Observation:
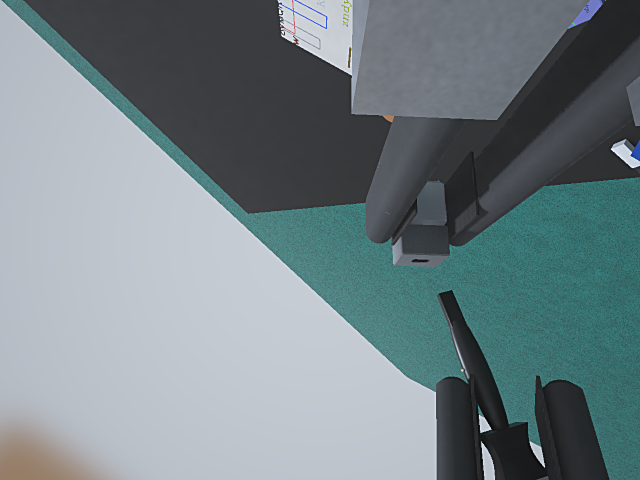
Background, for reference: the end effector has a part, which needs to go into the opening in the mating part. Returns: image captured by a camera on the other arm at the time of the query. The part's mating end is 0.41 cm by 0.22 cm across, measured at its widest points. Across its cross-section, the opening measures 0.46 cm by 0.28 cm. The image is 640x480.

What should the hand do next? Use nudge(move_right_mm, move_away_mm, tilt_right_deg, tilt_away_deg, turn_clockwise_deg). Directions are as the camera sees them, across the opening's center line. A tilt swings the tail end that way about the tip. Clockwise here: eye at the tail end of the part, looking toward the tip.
nudge(-5.7, 4.3, -17, 0, 1)
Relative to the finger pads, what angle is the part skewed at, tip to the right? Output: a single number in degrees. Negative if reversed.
-17
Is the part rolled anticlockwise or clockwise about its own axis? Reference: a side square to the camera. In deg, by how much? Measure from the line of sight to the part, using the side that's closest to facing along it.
Can't tell exactly from this view: probably between 37° clockwise and 7° clockwise. A closer look or another angle would help.
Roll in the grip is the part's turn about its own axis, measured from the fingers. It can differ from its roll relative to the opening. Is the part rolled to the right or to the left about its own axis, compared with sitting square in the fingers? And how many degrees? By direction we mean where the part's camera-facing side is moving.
Unclear from this view: somewhere between 3° right and 33° right. A closer look or another angle would help.
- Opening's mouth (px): (420, 260)
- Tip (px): (444, 292)
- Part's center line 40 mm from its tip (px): (513, 459)
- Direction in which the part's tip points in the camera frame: [-0.25, -0.87, 0.42]
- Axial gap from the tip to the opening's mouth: 10.5 mm
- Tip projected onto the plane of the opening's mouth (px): (441, 255)
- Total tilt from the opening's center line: 17°
